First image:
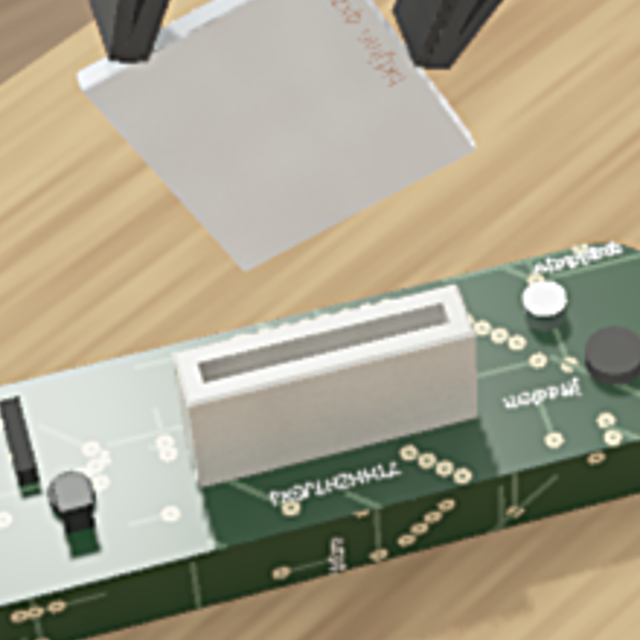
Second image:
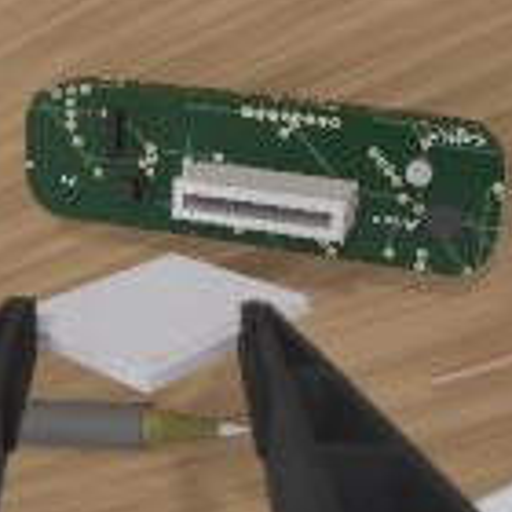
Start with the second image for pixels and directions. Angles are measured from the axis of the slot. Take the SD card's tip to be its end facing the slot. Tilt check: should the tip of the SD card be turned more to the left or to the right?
left
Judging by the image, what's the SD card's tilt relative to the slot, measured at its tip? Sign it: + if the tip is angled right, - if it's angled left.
22°
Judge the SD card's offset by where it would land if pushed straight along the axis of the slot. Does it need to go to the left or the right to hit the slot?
left
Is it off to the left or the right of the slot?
right
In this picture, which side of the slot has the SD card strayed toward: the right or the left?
It has strayed toward the right.
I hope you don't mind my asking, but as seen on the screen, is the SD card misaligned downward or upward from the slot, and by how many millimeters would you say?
Downward, 3 mm
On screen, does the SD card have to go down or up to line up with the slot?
Up
